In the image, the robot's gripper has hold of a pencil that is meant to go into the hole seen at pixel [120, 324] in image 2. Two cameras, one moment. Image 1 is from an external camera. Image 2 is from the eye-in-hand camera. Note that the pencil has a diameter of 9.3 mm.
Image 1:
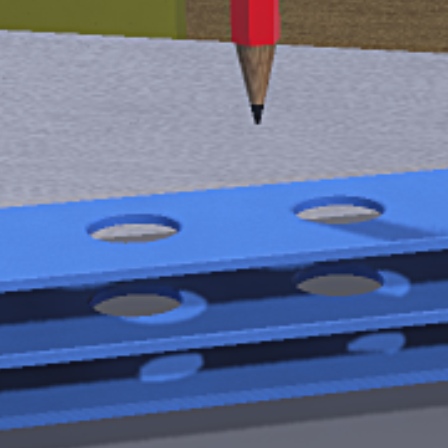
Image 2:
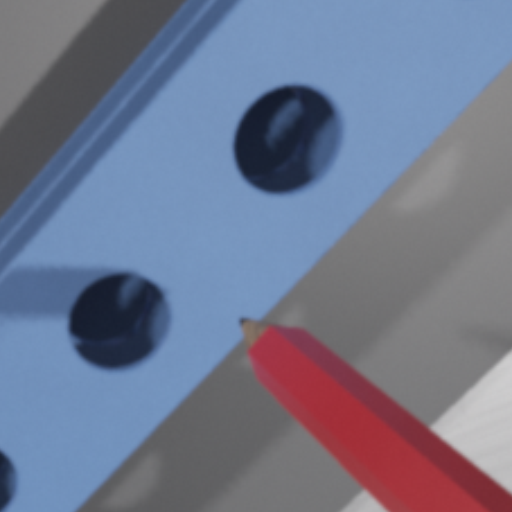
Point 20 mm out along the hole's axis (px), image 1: [337, 104]
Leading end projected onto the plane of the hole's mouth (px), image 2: [211, 292]
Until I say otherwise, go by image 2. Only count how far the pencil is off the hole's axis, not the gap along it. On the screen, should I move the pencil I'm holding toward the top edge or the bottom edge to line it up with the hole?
bottom
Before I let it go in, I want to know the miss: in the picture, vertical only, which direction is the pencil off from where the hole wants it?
Up
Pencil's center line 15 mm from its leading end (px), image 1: [255, 44]
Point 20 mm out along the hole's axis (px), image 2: [150, 364]
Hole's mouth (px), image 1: [338, 208]
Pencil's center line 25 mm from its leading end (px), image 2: [305, 377]
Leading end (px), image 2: [242, 320]
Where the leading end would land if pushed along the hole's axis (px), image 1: [259, 201]
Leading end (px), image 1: [257, 123]
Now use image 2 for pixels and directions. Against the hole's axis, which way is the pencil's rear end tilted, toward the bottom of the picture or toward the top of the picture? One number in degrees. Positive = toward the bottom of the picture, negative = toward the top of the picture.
0
